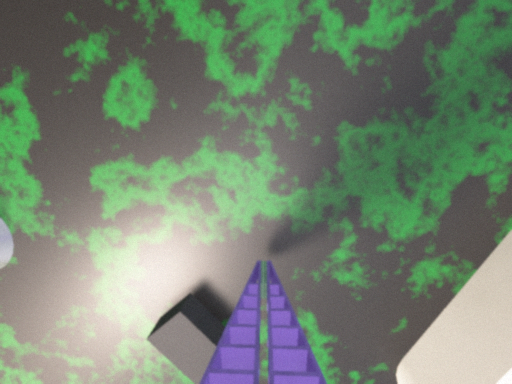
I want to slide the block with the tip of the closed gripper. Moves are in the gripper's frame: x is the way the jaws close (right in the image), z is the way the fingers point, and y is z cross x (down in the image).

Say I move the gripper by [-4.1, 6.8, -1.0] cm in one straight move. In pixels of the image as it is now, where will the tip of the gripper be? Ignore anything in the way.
[215, 344]

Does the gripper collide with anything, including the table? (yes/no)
yes

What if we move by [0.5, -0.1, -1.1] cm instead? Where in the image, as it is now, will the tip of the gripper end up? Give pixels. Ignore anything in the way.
[270, 275]
